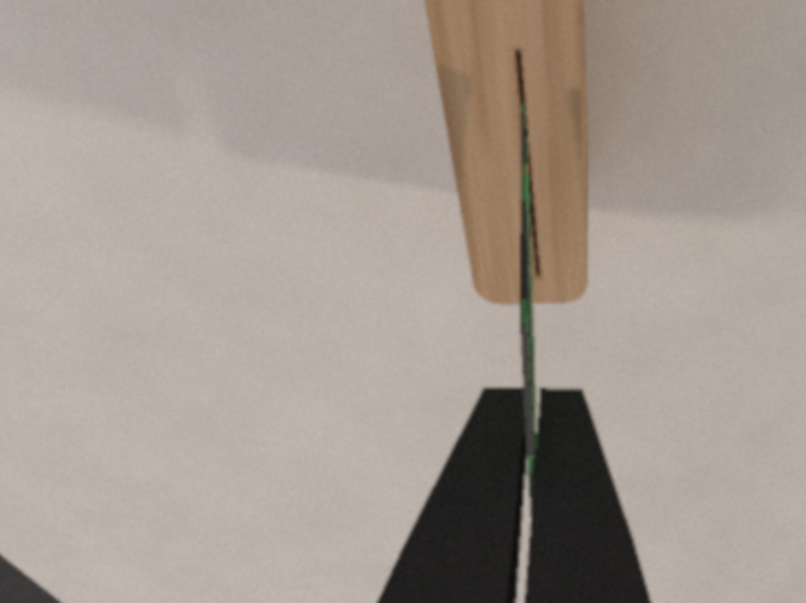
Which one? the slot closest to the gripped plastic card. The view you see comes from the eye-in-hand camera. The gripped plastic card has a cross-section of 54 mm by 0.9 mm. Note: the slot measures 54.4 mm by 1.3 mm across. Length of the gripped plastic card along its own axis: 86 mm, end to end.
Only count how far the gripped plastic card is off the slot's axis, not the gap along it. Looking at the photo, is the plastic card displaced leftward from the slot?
No

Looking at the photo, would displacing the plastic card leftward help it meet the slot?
Yes

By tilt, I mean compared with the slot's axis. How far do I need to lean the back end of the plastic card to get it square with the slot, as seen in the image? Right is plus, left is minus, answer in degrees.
-3°

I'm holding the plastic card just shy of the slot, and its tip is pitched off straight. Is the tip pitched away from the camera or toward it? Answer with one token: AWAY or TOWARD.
AWAY

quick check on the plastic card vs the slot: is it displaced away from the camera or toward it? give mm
away from the camera, 7 mm

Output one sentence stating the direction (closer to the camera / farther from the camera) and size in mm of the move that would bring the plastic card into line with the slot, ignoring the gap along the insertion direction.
Move it 7 mm closer to the camera.

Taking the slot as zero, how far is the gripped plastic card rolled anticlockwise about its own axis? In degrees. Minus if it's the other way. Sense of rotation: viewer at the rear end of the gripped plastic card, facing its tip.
-3

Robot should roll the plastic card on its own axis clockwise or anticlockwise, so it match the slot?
anticlockwise

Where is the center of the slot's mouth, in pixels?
[529, 177]

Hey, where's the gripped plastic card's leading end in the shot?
[528, 229]

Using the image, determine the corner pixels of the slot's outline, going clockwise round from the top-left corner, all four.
[515, 56], [521, 56], [540, 273], [535, 273]

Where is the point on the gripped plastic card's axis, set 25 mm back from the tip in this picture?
[529, 282]

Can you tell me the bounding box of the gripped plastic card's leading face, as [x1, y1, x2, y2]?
[521, 109, 534, 327]

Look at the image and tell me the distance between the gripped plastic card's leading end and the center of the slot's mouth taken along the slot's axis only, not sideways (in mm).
11 mm

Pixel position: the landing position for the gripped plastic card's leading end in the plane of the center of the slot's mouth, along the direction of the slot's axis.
[531, 204]
